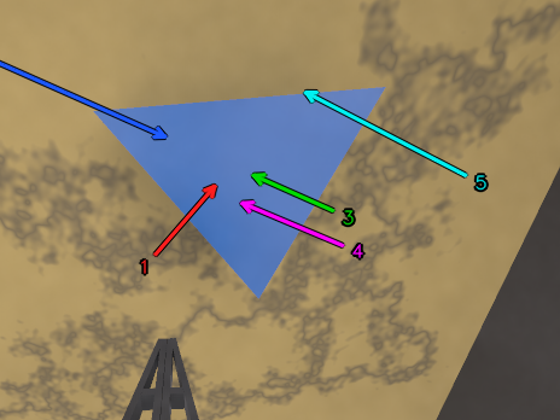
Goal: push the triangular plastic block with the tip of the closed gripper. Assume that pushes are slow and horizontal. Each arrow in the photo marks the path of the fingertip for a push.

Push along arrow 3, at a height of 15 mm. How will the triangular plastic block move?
It slides along with almost no turn.
